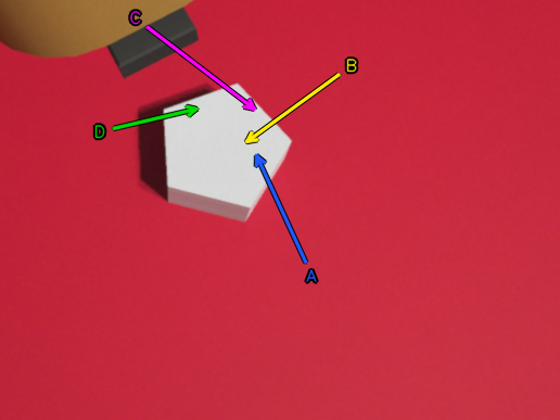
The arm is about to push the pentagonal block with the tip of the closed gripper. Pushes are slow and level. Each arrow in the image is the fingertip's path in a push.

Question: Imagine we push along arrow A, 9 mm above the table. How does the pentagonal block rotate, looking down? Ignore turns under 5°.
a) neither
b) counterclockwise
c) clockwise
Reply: b
